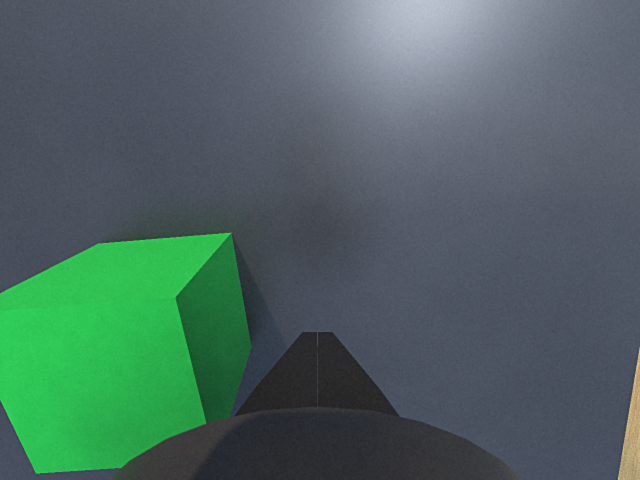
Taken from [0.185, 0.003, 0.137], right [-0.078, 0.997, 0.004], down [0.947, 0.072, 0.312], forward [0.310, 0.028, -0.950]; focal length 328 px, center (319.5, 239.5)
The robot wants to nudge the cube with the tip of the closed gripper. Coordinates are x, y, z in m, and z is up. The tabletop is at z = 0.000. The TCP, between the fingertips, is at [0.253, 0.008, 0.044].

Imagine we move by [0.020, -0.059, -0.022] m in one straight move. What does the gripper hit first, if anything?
The cube
